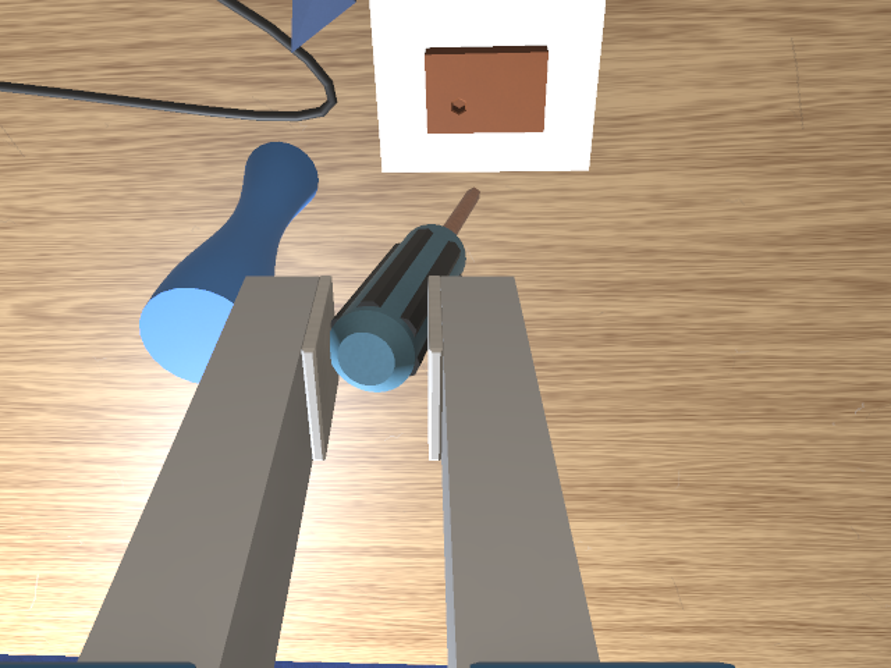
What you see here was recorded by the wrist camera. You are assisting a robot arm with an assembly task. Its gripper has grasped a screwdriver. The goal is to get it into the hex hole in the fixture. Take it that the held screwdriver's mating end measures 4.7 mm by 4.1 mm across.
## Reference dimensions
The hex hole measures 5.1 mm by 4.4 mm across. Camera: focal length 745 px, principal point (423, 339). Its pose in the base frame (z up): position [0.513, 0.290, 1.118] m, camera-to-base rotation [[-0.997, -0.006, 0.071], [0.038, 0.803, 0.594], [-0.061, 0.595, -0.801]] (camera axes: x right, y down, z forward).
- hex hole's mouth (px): (459, 106)
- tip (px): (473, 193)
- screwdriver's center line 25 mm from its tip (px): (460, 214)
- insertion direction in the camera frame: [0.06, -0.60, 0.80]
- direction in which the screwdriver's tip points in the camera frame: [0.22, -0.41, 0.88]
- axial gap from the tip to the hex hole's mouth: 35 mm
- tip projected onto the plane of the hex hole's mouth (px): (474, 151)

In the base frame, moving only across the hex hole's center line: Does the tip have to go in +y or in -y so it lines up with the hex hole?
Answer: -y

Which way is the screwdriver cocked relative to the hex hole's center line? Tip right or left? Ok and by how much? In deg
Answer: 9° right

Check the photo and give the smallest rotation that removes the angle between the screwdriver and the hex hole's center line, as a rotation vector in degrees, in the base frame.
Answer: [-12, -9, 0]

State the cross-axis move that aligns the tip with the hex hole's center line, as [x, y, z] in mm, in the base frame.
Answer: [5.5, -16.7, 0.0]

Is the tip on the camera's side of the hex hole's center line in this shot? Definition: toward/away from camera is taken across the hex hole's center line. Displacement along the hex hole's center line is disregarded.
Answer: no

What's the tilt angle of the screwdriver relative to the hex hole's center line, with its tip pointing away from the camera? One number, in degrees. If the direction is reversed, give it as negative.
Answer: +11

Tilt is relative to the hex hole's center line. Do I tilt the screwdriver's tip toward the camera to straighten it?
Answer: Yes.

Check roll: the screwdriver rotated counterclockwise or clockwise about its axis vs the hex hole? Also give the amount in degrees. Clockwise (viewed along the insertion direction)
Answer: 2° clockwise

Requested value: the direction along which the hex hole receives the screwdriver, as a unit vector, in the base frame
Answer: [0.00, 0.00, -1.00]
